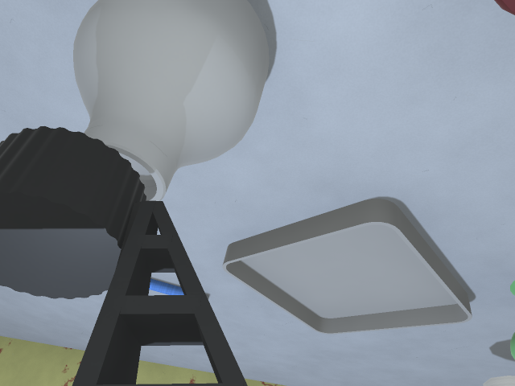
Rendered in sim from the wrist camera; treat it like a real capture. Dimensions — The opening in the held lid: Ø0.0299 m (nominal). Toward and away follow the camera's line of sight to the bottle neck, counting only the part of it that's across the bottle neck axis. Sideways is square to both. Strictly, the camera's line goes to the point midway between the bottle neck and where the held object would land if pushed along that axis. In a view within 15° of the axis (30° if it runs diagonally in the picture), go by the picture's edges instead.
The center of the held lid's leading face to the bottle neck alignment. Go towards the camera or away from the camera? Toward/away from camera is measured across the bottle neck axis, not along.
away
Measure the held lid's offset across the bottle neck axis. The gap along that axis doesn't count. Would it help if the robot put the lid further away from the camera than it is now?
Yes
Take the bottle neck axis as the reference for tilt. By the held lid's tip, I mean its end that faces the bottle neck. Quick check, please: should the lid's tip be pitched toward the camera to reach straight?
Yes
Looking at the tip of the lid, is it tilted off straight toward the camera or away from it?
Away
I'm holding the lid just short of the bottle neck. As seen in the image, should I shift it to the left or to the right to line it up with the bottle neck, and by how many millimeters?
To the right, 8 mm
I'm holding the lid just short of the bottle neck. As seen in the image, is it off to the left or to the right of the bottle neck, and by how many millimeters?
To the left, 8 mm
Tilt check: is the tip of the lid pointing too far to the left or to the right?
left
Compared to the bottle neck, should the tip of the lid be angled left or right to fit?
Right.
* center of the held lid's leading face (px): (73,187)
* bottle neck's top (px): (118,178)
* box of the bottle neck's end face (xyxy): [71, 143, 163, 206]
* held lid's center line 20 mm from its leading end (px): (38,252)
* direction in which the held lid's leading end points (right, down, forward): [-0.01, -0.69, 0.72]
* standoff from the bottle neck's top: 16 mm
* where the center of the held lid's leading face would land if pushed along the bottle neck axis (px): (101,144)
